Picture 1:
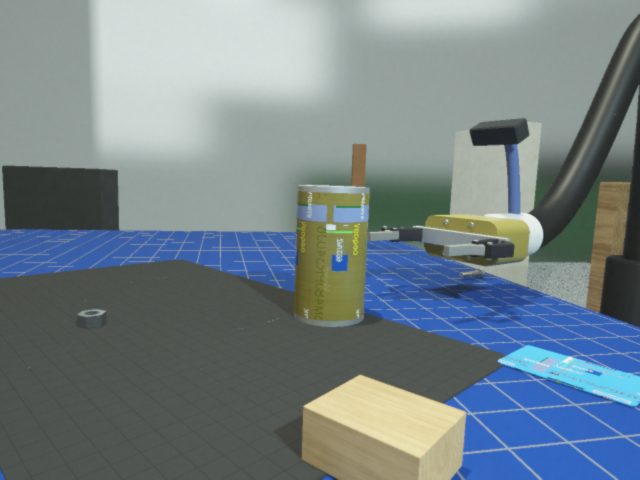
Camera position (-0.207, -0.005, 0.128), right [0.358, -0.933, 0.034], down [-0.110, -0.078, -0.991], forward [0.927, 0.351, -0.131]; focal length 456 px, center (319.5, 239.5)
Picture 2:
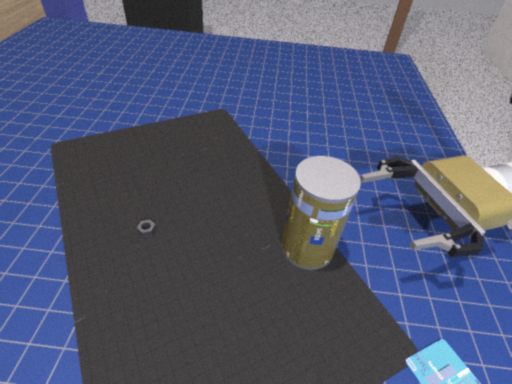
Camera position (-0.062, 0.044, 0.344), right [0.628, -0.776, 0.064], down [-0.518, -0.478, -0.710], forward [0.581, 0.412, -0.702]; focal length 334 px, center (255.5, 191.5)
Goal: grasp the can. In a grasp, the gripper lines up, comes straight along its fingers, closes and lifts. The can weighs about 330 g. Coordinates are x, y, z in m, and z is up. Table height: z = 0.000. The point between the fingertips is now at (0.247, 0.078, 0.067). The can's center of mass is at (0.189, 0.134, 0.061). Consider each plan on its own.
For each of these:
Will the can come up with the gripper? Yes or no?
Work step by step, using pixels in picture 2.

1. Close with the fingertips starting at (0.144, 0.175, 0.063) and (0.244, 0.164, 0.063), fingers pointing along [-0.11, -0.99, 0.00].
Open fingertips: (264, 218) and (319, 179)
Their height above the table: 0.063 m
Way in: clear.
Between the pads: nothing. They close 0.003 m short of it.
Answer: No

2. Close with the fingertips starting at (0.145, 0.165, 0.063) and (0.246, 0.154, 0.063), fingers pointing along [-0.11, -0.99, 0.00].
Open fingertips: (272, 222) and (327, 181)
Their height above the table: 0.063 m
Way in: clear.
The fingers overlap it by 0.007 m from their tips.
They meet a corner or a slope.
That's too steep for friction to hold.
Answer: No

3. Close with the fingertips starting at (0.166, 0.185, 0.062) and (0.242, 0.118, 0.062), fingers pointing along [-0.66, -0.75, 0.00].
Open fingertips: (269, 204) and (350, 197)
Their height above the table: 0.062 m
Way in: clear.
The fingers overlap it by 0.010 m from their tips.
They only catch its edge, so the first finger pushes it aside.
Answer: No
